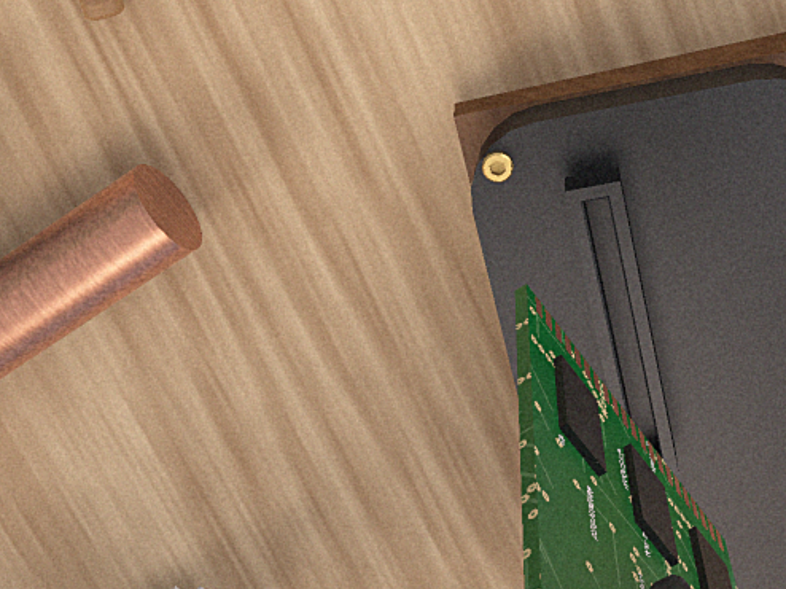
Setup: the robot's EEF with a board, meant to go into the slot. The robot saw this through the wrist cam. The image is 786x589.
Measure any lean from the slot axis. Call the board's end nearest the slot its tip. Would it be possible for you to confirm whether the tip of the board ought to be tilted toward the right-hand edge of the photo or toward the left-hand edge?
It ought to be tilted toward the right-hand edge.

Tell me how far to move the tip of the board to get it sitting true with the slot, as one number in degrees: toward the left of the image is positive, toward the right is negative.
-3°

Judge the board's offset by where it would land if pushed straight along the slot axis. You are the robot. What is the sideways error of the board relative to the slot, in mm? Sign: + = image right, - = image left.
-0.7 mm

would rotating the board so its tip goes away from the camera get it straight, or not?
yes

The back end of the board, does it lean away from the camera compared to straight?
Yes

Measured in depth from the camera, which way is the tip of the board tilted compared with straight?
Toward the camera

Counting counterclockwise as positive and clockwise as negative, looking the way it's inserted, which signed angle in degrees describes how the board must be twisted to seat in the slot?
-22°

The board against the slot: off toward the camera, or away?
toward the camera

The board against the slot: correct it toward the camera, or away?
away
